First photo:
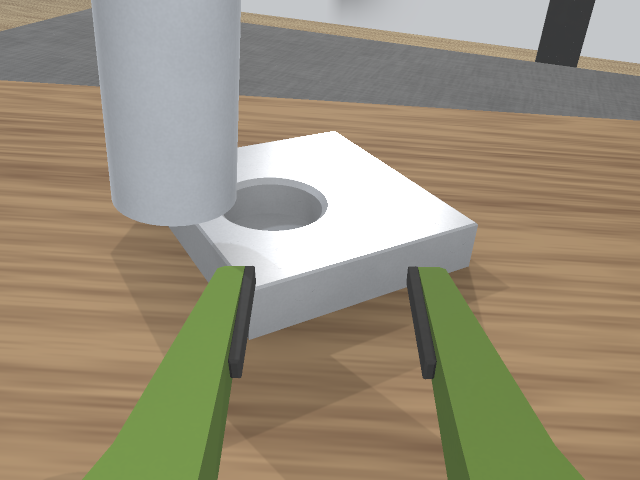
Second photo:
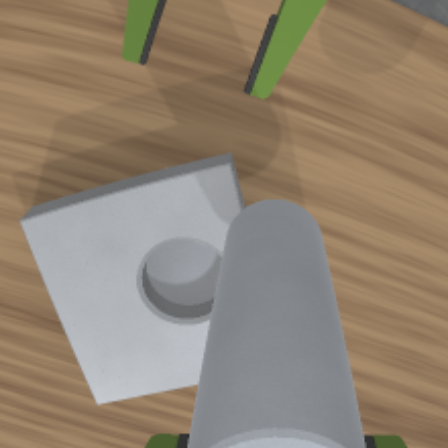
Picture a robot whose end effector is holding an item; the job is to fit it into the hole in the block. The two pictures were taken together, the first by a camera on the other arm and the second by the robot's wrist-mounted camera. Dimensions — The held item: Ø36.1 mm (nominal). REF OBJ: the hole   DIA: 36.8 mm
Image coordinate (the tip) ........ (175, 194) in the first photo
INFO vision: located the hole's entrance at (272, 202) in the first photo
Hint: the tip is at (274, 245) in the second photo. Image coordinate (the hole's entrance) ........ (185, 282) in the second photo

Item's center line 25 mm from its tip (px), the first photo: (172, 114)
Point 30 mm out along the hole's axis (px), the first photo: (273, 123)
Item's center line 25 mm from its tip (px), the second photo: (274, 271)
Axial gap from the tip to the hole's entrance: 19.0 mm
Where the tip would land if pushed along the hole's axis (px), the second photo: (272, 227)
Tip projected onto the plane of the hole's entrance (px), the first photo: (179, 248)

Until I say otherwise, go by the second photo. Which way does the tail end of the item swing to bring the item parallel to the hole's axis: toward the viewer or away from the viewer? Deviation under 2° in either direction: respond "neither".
neither

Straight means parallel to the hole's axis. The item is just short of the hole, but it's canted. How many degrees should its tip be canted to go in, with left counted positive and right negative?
+2°

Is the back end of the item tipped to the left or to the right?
left

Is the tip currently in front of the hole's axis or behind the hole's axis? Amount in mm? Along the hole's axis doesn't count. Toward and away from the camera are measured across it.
26.6 mm in front

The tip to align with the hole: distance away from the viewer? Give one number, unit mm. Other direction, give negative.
26.6

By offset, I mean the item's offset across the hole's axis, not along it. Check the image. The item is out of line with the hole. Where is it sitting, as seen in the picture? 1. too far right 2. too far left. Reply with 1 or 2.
1

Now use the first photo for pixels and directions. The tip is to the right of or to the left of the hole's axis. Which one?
Left
